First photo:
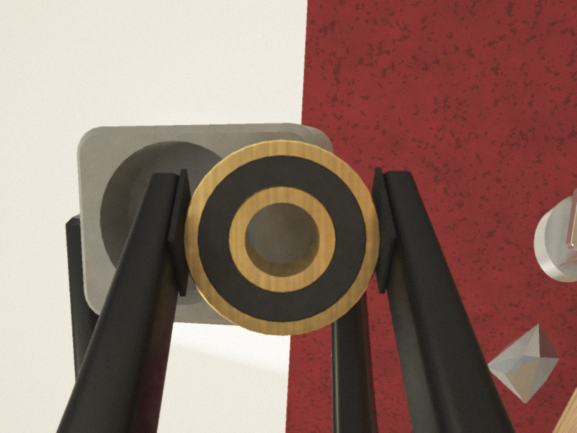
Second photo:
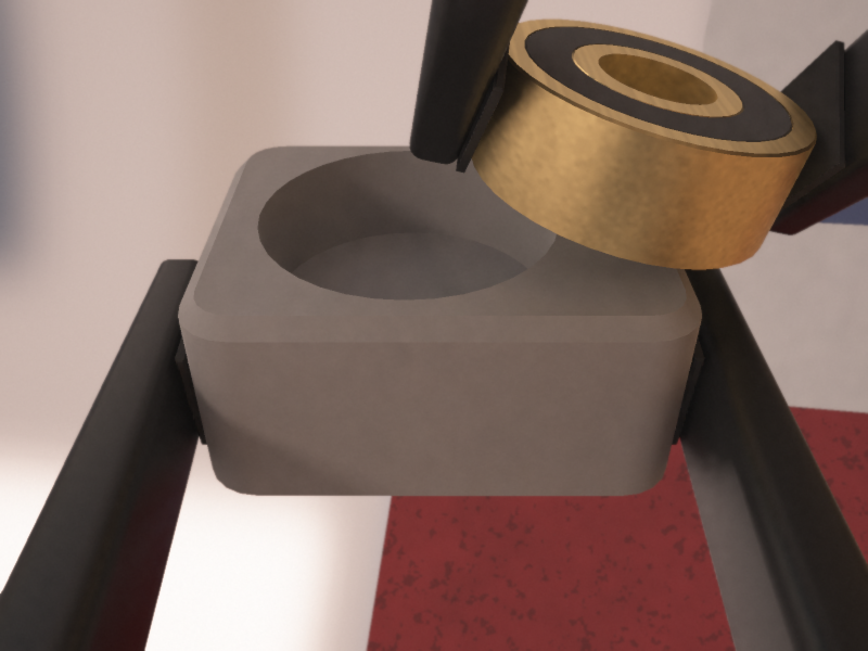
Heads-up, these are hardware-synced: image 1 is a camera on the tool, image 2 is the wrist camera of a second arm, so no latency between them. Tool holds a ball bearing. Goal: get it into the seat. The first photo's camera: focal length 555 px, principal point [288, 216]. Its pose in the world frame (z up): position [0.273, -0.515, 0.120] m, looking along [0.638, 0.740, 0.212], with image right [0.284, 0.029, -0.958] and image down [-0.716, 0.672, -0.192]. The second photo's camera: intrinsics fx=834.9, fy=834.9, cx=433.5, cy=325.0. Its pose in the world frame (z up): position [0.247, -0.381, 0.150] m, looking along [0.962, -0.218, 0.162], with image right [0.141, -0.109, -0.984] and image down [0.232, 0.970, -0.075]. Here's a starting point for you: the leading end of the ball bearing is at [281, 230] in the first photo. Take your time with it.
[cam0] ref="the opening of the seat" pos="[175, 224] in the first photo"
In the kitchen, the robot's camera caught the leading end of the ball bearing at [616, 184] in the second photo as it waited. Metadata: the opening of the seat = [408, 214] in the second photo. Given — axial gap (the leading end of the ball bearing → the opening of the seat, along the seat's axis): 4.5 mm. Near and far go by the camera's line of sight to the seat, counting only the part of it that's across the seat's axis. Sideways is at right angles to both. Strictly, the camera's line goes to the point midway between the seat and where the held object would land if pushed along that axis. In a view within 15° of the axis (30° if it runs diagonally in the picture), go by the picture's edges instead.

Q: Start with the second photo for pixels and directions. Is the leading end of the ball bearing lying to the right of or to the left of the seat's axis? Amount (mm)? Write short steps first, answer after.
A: Leading end at [616, 184], seat at [408, 214]
Gap along the axis ≈ 4.5 mm
Pushed straight in, it lands at [611, 215]
Its miss has a component of 202.8 px to the right
Scale that way ≈ 7.73 px/mm
Offset = 202.8 / 7.73 = 26.2 mm
=> Right, 26.2 mm

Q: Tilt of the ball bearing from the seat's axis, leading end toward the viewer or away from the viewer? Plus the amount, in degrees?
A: Toward, 2°

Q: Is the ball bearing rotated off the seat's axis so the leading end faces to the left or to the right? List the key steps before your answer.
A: Leading end at [616, 184]
10 mm back along its center line: [645, 110]
If it were straight, that would be at [627, 108]
The difference has a component of 18.4 px to the right
At about 8.5 px/mm, that's 18.4 / 8.5 = 2.2 mm
Its tail end leans asin(2.2 / 10) = 13° that way, so its leading end points to the left
=> Left
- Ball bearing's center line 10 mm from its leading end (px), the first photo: [282, 237]
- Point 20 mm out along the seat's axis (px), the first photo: [135, 237]
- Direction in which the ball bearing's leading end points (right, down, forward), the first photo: [-0.02, -0.11, 0.99]
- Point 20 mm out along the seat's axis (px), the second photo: [405, 62]
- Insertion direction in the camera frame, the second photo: [0.00, 0.80, 0.60]
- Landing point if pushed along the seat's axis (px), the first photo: [286, 227]

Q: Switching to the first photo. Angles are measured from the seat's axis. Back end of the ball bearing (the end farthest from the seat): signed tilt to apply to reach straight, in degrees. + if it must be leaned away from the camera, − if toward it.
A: 12°

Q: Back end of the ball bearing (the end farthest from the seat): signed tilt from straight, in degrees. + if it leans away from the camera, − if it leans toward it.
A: -12°
